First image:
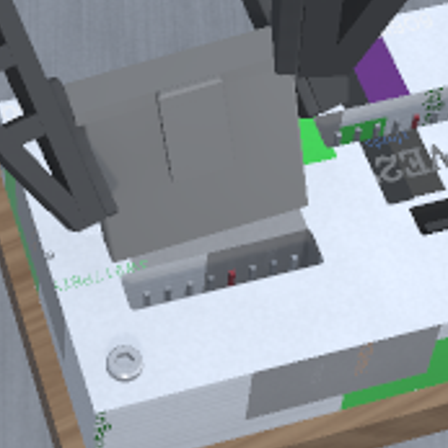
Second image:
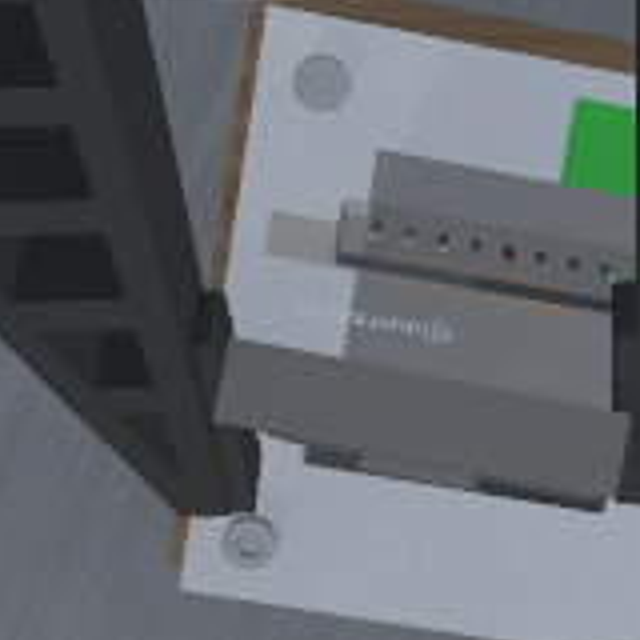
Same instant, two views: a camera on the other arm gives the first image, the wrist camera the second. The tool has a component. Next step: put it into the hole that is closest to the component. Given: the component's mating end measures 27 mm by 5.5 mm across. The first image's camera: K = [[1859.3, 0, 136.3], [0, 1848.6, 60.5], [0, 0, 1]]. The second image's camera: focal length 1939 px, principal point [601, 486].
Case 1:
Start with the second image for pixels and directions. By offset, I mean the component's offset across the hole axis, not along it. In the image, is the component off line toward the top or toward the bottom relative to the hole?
Toward the top
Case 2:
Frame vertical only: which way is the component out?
Toward the top
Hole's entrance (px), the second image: [459, 457]
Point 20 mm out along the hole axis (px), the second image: [461, 510]
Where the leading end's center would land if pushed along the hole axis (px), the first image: [202, 254]
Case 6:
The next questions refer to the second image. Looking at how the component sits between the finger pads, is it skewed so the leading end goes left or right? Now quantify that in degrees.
Left, 1°
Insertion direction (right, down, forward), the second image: [-0.08, -0.22, 0.97]
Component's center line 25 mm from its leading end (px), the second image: [424, 419]
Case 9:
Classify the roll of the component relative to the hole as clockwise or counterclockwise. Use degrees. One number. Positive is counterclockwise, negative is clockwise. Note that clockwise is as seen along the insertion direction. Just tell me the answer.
-1
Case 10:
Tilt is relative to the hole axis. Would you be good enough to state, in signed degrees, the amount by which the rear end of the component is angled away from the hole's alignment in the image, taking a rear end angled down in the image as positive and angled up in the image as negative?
-14°
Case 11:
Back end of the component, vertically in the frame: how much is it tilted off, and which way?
14°, up
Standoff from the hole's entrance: 8 mm
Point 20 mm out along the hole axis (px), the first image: [232, 186]
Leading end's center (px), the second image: [444, 439]
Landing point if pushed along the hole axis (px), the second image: [444, 421]
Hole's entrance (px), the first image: [222, 269]
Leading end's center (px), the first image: [205, 222]
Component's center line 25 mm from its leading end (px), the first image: [182, 81]
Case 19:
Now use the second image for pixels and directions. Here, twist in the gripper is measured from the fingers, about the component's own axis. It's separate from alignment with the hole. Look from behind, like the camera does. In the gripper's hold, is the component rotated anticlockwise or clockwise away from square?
It's rotated clockwise by 12 degrees.
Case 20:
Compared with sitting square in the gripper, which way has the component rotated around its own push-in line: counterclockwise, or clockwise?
It has rotated clockwise, by 12 degrees.
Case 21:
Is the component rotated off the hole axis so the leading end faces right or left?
Right
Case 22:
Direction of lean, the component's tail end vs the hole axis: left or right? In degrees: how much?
Left, 3°
